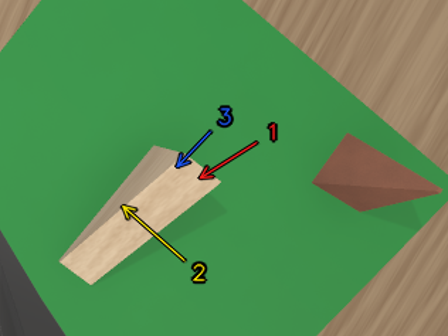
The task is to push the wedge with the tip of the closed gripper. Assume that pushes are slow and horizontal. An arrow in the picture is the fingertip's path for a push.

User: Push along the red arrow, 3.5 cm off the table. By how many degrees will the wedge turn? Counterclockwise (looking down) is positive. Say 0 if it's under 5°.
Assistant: 0

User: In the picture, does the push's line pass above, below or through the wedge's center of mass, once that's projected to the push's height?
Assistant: Through it

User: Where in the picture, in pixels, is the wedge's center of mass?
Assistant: (143, 204)

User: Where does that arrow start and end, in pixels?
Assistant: From (256, 142) to (200, 177)
